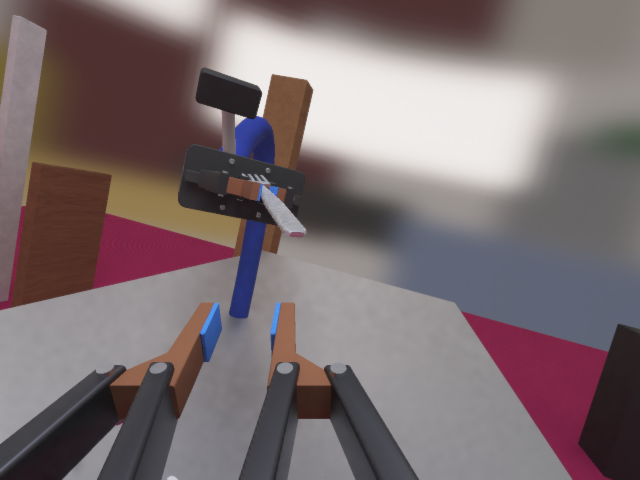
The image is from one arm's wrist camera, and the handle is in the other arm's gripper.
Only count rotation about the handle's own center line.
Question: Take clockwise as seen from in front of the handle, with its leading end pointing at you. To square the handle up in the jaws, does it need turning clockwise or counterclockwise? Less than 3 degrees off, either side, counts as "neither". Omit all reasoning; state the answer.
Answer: clockwise
